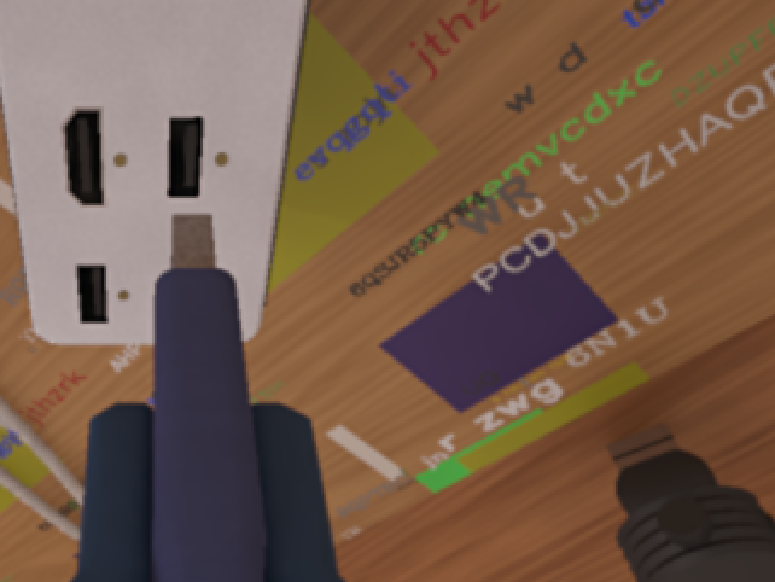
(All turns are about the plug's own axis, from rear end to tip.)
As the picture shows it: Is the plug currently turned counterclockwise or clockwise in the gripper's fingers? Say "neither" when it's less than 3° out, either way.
neither
